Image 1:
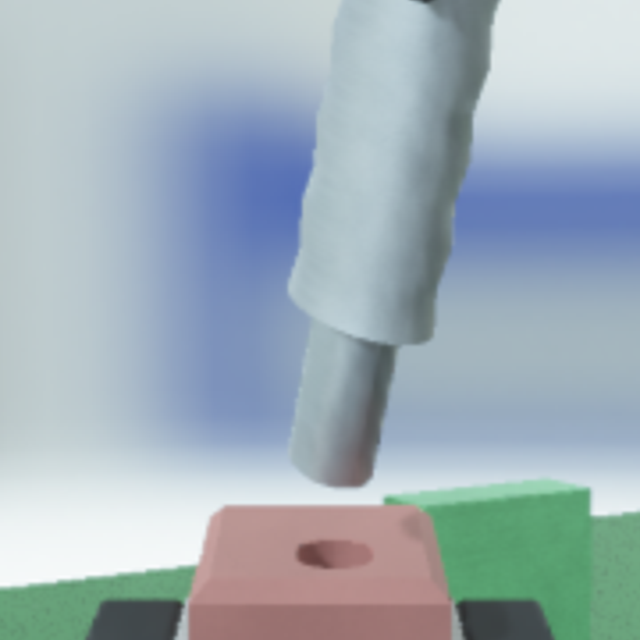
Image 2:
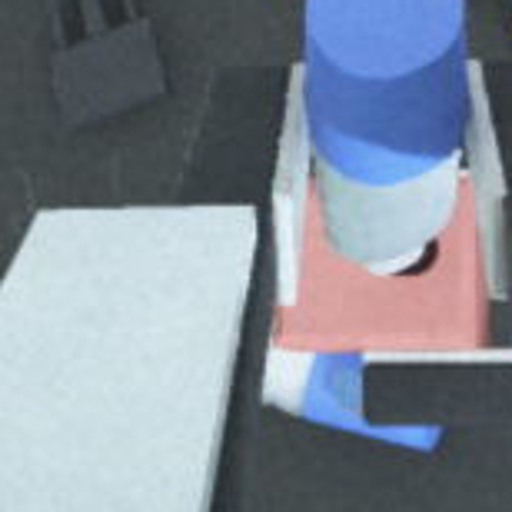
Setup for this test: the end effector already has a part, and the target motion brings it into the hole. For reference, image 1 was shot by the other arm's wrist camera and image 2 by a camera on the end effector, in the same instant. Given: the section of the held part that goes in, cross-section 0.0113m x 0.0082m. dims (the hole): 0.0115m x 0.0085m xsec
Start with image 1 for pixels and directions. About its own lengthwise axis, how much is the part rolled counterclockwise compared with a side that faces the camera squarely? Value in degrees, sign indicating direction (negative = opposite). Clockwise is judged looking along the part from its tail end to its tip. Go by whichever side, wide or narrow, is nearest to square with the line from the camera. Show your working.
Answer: Across its tip, its midline runs from (298, 470) to (359, 466)
Square to the camera, that would run from (295, 461) to (363, 474)
So it's rolled about 32° counterclockwise
Final answer: 32
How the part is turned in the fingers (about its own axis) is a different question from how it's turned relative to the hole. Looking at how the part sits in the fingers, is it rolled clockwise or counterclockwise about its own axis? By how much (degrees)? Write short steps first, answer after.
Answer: Across its tip, its midline runs from (298, 470) to (359, 466)
Square in the fingers, that would run from (294, 463) to (363, 473)
So it's rolled about 25° counterclockwise
Final answer: 25° counterclockwise
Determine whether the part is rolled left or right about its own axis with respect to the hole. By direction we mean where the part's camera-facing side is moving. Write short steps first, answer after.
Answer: Across its tip, its midline runs from (298, 470) to (359, 466)
Matched to the hole, that would run from (294, 462) to (363, 473)
So it's rolled about 28° right
Final answer: right
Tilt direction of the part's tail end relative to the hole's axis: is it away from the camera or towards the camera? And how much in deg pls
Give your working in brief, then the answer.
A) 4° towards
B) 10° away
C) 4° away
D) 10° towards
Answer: If it were straight, the part would be seen about 76° from end-on
It's seen about 66° from end-on
Its tail end leans 76 - 66 = 10° towards the camera, so its tip points away from the camera
Final answer: D
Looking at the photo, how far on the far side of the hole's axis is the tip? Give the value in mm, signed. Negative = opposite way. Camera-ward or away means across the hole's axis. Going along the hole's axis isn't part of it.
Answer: 0.4
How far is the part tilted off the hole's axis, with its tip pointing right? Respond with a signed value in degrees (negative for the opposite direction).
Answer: -10
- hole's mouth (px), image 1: (334, 553)
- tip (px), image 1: (329, 468)
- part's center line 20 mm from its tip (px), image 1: (361, 301)
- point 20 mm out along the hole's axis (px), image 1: (335, 379)
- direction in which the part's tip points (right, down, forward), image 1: [-0.17, 0.90, 0.40]
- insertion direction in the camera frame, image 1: [0.00, 0.97, 0.24]
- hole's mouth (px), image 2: (404, 249)
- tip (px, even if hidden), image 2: (391, 246)
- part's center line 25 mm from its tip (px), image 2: (389, 198)
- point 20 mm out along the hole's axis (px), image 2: (381, 234)
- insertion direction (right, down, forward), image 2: [0.20, 0.30, 0.93]
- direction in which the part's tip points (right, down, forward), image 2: [0.02, 0.46, 0.89]
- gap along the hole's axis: 9.8 mm
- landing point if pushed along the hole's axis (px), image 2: (401, 253)
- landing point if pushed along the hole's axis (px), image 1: (329, 551)
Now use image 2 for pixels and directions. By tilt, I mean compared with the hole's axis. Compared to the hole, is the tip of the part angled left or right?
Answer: Left.
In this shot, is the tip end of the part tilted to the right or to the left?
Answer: It's tilted to the left.
